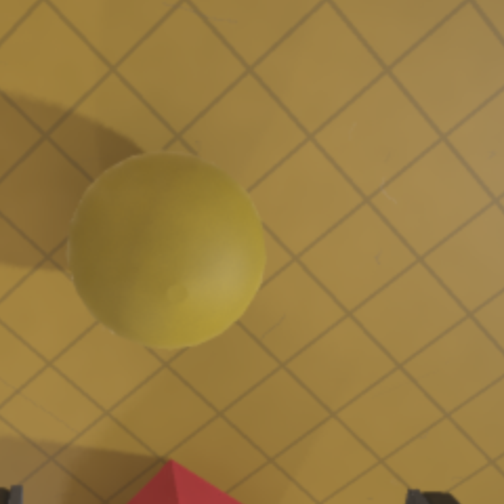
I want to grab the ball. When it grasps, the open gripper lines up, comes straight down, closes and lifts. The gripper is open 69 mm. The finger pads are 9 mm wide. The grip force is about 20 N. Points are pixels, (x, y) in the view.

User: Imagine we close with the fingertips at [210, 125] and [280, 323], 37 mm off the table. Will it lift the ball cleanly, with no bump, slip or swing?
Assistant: No.
